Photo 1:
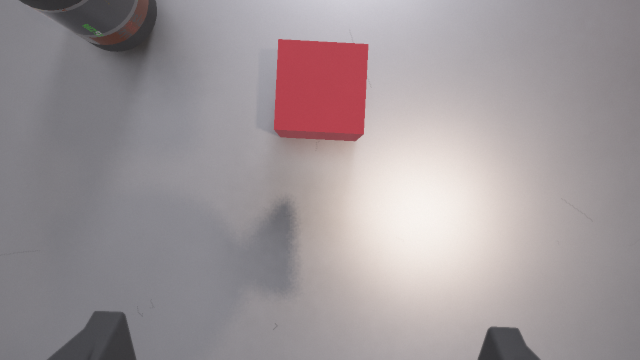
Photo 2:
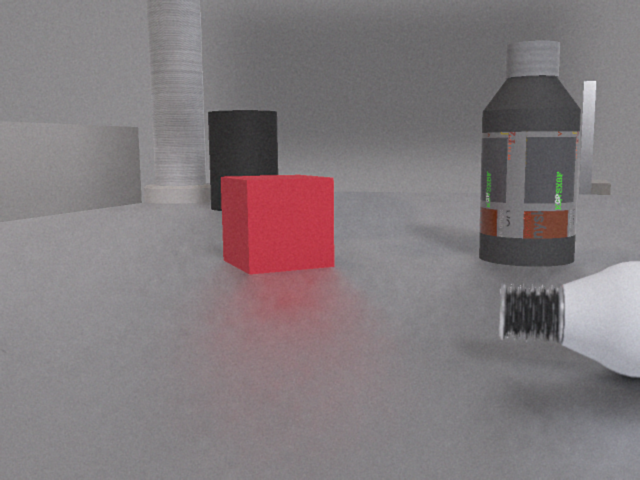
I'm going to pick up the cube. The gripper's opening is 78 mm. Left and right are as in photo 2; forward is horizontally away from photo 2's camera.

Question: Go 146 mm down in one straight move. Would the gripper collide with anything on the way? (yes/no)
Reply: no
